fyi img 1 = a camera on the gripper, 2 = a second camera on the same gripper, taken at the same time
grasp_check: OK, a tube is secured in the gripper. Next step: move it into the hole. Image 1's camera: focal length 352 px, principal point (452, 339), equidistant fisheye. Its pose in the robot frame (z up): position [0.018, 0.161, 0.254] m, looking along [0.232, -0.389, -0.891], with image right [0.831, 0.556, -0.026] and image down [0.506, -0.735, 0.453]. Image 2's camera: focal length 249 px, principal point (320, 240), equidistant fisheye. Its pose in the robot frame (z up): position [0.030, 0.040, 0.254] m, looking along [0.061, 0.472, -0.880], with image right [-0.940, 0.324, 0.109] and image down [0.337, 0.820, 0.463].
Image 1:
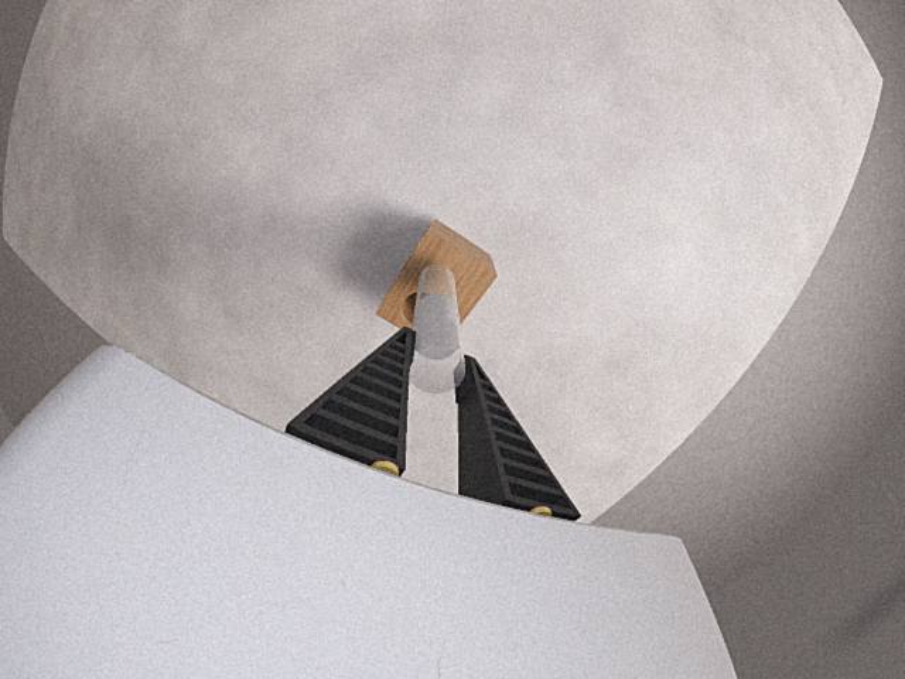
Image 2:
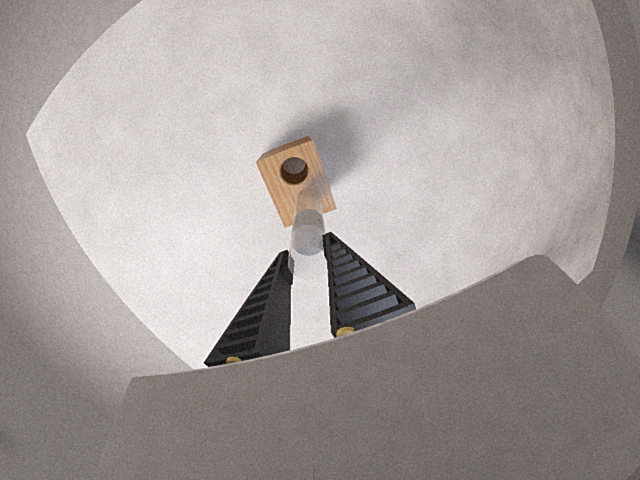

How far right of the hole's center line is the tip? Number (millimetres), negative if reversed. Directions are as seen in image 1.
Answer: 5.0
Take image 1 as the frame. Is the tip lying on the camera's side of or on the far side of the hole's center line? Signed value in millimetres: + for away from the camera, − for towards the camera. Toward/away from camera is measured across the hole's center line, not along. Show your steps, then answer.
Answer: Tip at (436, 280), hole at (420, 309)
Gap along the axis ≈ 9.0 mm
Pushed straight in, it lands at (437, 276)
Its miss has a component of 37.3 px towards the camera
Scale that way ≈ 1.56 px/mm
Offset = 37.3 / 1.56 = 23.9 mm
Answer: -23.9
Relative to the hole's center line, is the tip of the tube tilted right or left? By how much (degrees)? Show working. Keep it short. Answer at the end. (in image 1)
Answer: Tip at (436, 280)
50 mm back along its center line: (436, 318)
If it were straight, that would be at (428, 314)
The difference has a component of 8.3 px right
At about 2.29 px/mm, that's 8.3 / 2.29 = 3.6 mm
Its back end leans asin(3.6 / 50) = 4° that way, so its tip points left
Answer: left, 4°
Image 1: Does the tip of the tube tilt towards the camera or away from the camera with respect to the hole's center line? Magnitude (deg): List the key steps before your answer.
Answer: If it were straight, the tube would be seen about 18° from end-on
It's seen about 20° from end-on
Its back end leans 20 - 18 = 2° away from the camera, so its tip points towards the camera
Answer: towards, 2°
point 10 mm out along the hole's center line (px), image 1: (418, 316)
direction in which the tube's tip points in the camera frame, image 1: [-0.04, -0.49, 0.87]
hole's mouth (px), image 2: (294, 170)
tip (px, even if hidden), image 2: (308, 199)
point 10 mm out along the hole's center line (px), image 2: (294, 173)
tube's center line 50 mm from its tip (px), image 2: (308, 226)
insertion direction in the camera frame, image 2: [-0.11, -0.46, 0.88]
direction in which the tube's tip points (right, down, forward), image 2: [-0.04, -0.49, 0.87]
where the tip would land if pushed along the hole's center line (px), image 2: (308, 196)
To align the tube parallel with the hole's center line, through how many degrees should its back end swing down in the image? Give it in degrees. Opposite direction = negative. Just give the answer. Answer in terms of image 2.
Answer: -2
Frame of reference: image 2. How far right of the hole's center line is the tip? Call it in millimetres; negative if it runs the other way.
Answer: 10.6
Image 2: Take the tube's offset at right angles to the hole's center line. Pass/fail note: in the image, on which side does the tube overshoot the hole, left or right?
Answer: Right
